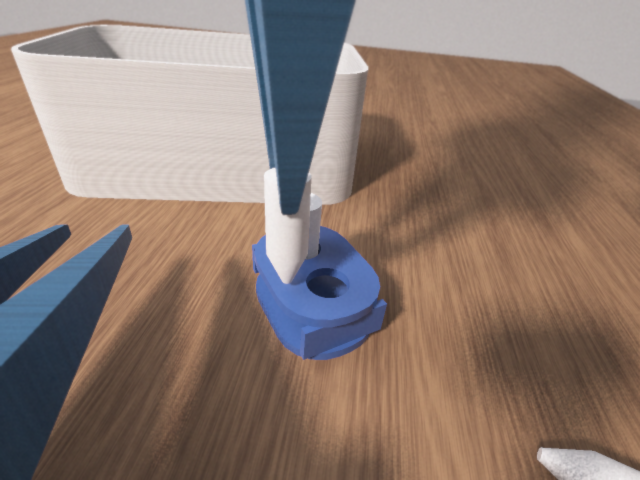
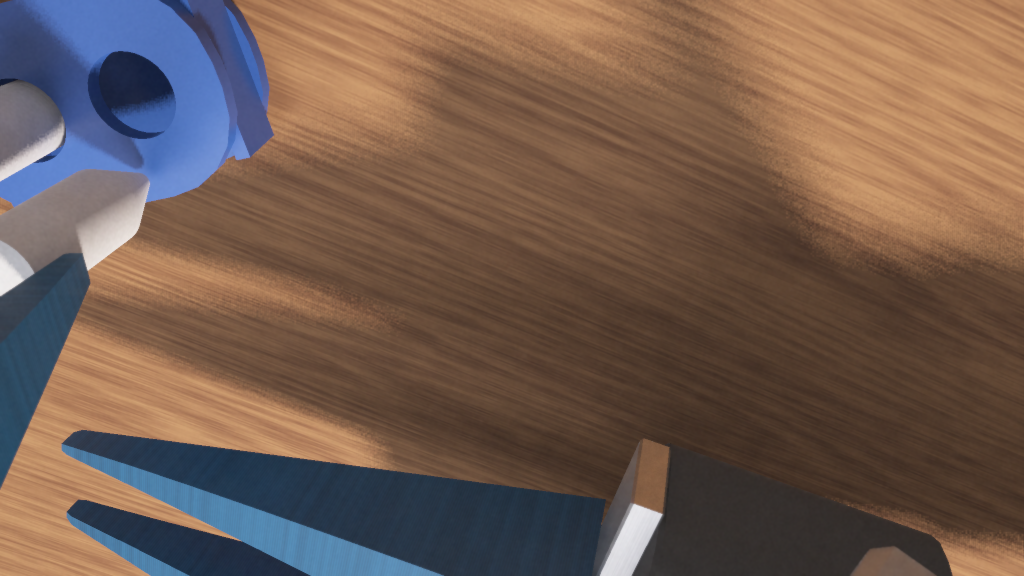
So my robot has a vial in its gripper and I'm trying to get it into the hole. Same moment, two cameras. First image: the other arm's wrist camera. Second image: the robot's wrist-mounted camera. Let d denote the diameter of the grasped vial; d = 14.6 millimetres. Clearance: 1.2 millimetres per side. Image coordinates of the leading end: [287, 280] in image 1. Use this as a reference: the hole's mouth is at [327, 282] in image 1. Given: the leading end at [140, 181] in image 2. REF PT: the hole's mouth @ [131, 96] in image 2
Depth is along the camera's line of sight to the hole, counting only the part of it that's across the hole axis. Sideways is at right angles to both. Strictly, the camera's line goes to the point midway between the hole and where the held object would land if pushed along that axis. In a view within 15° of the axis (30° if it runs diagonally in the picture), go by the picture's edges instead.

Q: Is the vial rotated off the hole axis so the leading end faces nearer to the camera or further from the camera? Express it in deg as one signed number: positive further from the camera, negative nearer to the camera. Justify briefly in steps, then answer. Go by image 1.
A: Leading end at [287, 280]
20 mm back along its center line: [287, 234]
If it were straight, that would be at [288, 237]
The difference has a component of 2.2 px further from the camera
At about 1.74 px/mm, that's 2.2 / 1.74 = 1.3 mm
Its back end leans asin(1.3 / 20) = 4° that way, so its leading end points nearer to the camera
Answer: -4
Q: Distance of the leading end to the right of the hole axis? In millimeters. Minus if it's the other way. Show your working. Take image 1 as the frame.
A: Leading end at [287, 280], hole at [327, 282]
Gap along the axis ≈ 3.4 mm
Pushed straight in, it lands at [286, 287]
Its miss has a component of 40.5 px to the left
Scale that way ≈ 2.62 px/mm
Offset = 40.5 / 2.62 = 15.5 mm
Answer: -15.5
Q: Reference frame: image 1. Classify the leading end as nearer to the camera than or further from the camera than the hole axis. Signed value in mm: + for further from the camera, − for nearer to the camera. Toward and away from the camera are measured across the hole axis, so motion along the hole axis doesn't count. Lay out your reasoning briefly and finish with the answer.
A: Image 1: leading end at [287, 280], hole at [327, 282]
Image 2: leading end at [140, 181], hole at [131, 96]
Let g be the gap along the axis, d the offset away from image 1's camera, and s the offset to the right in image 1
s ≈ -15.5 mm
In image 1 it looks -1.1 mm out along the axis: 0.73 g + 0.68 d + 0.05 s = -1.1
In image 2 it looks 14.2 mm across the axis (down is positive): -0.67 d - 0.74 s = 14.2
Solving: g = 3.4 mm, d = -4.1 mm
Answer: -4.1
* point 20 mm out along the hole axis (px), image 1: [332, 240]
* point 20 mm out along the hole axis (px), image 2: [74, 127]
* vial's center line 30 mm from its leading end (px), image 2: [42, 245]
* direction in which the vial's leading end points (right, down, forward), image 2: [0.13, -0.47, 0.88]
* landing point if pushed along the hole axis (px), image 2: [148, 175]
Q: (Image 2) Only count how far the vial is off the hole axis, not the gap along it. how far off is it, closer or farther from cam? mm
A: farther, 8.3 mm
